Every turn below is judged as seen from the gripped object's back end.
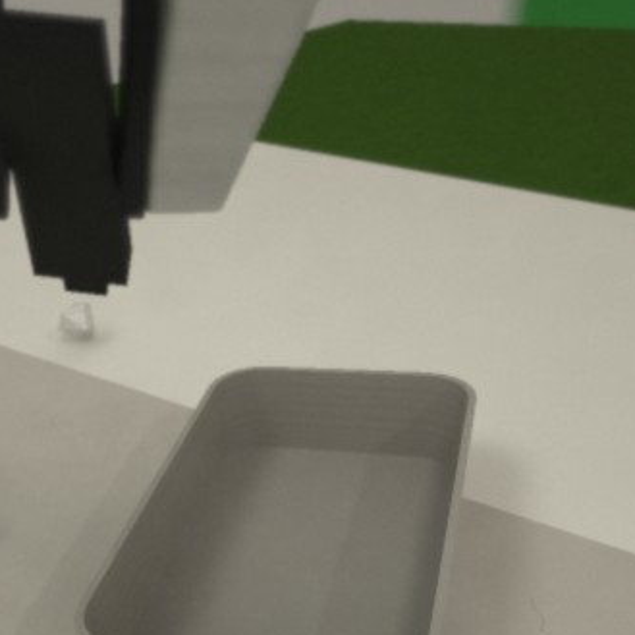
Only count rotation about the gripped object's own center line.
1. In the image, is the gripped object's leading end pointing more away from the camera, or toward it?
away

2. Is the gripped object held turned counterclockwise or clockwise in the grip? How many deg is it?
8.5° clockwise

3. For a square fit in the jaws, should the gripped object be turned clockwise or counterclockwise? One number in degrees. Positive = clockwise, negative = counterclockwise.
-8.5
